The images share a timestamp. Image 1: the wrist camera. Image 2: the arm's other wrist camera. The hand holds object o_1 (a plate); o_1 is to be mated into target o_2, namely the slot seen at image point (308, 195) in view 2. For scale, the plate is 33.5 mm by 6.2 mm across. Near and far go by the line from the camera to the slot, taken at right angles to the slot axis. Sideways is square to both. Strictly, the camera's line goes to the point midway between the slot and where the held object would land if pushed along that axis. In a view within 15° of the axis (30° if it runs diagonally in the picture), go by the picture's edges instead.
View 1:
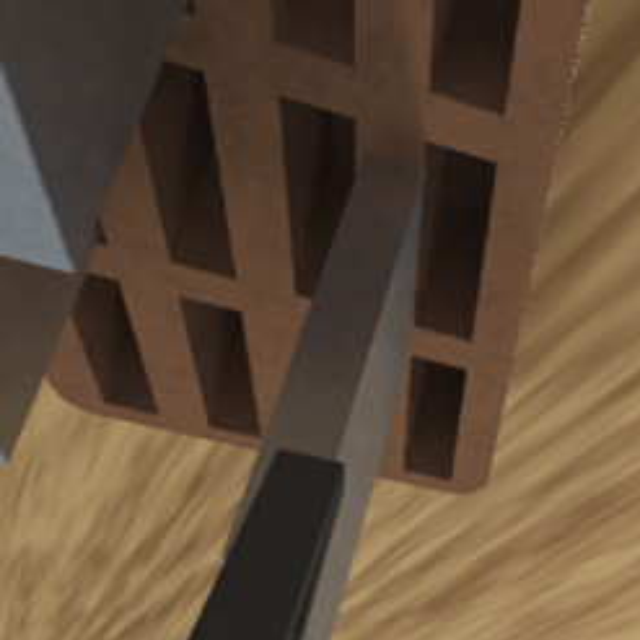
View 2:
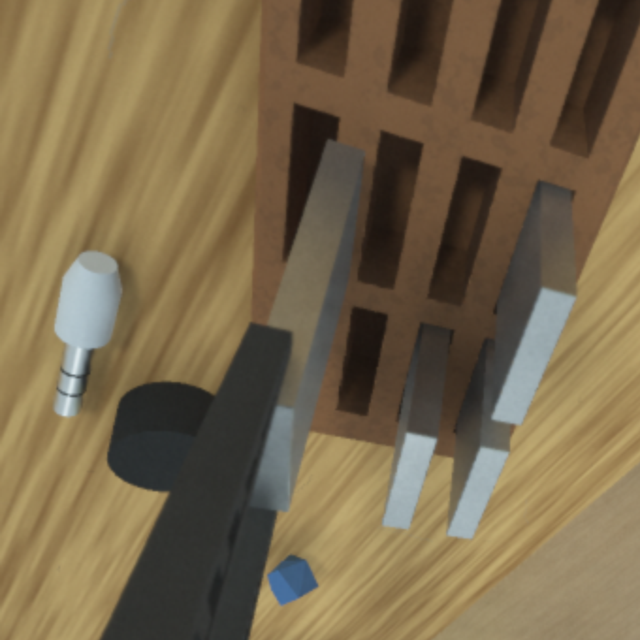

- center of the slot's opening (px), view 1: x=450, y=253
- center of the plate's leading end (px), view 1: x=387, y=273
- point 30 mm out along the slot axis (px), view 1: x=398, y=461
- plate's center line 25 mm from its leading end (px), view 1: x=339, y=428
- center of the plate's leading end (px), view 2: x=339, y=215
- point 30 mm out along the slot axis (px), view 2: x=271, y=291
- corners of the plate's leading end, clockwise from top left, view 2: x=328, y=138, x=365, y=149, x=349, y=278, x=317, y=270
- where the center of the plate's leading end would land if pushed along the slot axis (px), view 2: x=344, y=201
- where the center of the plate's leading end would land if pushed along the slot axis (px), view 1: x=395, y=241

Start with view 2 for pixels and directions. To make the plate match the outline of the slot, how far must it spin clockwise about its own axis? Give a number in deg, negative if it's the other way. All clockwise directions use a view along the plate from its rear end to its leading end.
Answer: 0

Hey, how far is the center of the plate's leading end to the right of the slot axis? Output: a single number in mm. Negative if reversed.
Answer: 6.2

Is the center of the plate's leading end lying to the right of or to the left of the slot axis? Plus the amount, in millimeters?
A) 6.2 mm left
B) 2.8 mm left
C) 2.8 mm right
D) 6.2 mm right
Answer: D

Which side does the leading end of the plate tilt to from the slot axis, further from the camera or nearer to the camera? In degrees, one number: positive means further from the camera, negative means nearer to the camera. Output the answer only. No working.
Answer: -10
